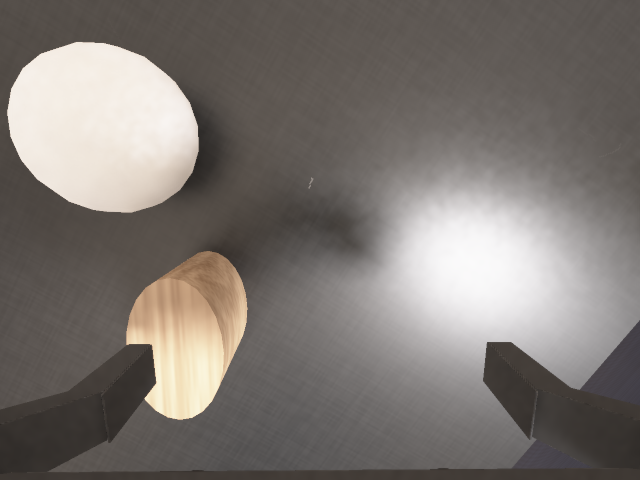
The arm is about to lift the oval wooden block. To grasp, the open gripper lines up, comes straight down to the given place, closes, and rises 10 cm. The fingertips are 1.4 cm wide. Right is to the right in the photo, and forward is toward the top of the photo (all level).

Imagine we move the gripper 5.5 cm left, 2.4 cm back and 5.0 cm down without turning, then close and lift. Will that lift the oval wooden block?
Yes.

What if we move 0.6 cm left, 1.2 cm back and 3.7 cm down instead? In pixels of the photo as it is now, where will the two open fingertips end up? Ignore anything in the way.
[184, 341] and [426, 339]

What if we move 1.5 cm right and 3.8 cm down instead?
[232, 313] and [476, 312]
